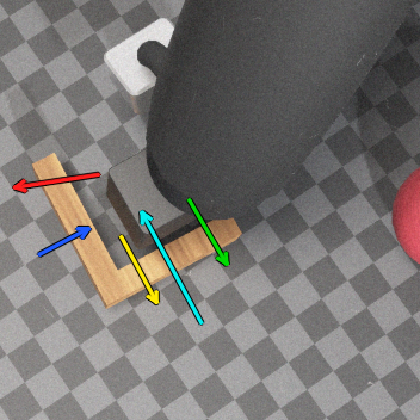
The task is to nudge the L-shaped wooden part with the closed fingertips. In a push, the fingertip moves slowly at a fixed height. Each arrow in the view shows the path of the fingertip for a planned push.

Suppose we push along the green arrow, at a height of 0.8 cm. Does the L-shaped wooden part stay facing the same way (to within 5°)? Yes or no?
No
